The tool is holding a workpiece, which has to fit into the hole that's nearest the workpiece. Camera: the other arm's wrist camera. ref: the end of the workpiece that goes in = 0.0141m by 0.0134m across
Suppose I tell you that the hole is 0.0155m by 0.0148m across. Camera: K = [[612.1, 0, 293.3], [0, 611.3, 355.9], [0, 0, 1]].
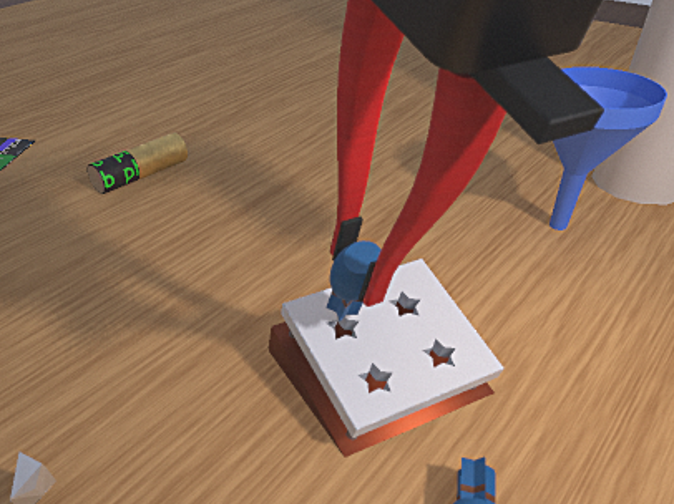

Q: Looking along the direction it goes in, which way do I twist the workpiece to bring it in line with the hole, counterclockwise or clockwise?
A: Twist it 17° clockwise.
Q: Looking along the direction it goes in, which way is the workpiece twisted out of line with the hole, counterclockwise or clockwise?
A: It's twisted 17° counterclockwise out of line.
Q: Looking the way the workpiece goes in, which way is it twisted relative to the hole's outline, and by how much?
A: Counterclockwise, 17°
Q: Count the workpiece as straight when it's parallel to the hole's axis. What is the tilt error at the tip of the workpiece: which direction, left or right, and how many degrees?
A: Left, 3°
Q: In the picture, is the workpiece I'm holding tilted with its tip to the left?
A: Yes
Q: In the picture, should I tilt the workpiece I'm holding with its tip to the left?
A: No
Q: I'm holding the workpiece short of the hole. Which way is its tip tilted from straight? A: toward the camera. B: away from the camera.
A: B
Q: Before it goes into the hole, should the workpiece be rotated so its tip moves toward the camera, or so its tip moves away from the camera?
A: It should be rotated so its tip moves toward the camera.
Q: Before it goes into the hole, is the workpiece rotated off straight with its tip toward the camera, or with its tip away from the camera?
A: It's rotated with its tip away from the camera.
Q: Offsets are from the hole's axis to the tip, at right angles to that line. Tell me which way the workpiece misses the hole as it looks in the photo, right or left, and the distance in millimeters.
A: Left, 3 millimeters
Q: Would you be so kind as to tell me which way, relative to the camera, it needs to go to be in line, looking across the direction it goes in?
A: Toward the camera
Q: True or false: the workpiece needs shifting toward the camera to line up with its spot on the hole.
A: True
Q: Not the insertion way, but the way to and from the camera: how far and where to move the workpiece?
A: 7 mm closer to the camera
